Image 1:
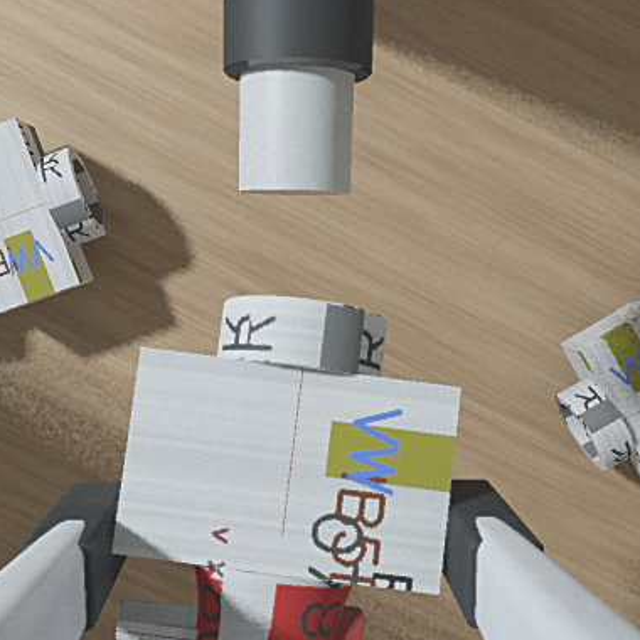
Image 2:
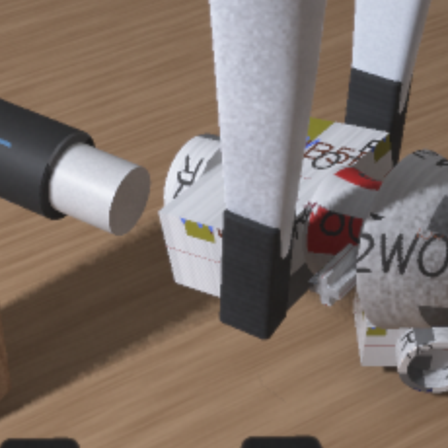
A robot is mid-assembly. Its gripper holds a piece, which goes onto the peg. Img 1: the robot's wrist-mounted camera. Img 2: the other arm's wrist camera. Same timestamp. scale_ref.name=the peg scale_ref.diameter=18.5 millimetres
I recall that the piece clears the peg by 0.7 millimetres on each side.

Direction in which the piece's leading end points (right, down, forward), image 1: [0.12, -0.99, 0.09]
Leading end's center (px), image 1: (305, 312)
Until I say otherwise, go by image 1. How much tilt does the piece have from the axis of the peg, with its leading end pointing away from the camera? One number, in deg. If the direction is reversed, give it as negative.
14
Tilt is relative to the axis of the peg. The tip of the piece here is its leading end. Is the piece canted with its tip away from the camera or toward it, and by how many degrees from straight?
Tip away from the camera, 14°
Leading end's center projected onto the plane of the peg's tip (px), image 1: (308, 188)
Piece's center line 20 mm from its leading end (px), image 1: (290, 440)
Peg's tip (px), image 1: (294, 192)
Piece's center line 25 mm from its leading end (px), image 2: (283, 208)
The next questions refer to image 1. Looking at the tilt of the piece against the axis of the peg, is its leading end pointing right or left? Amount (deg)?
6° right
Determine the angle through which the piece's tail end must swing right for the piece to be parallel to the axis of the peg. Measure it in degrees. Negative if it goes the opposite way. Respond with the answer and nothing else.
6
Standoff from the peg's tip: 19.0 mm
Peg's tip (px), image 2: (130, 201)
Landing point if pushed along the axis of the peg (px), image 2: (133, 160)
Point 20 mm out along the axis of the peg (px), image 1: (292, 313)
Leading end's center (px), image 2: (198, 186)
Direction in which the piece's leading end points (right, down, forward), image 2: [-0.74, -0.25, 0.62]
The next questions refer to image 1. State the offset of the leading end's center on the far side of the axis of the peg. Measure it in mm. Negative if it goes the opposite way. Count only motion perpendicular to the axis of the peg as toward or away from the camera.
-11.5
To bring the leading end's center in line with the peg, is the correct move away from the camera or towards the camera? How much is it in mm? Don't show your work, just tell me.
11.5 mm away
